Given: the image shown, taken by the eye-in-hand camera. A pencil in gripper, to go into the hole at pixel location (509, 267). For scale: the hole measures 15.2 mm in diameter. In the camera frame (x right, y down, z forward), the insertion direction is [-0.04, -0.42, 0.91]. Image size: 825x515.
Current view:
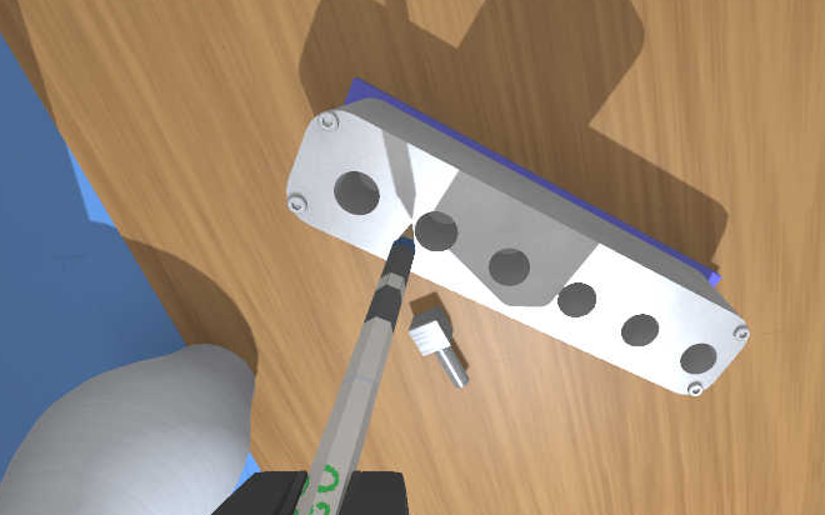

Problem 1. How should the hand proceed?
Swing the pencil's rear end 3 degrees to the left and 6 degrees nearer to the camera, pivoting on its leading end. Shift the pencil 36.7 mm to the right and 9.2 mm further from the camera. Then slide it straight in.
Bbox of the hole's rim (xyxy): [488, 248, 529, 286]
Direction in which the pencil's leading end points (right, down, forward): [-0.06, -0.52, 0.85]
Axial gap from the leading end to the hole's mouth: 2.2 mm
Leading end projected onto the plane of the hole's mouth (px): (412, 222)
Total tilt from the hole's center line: 6 degrees
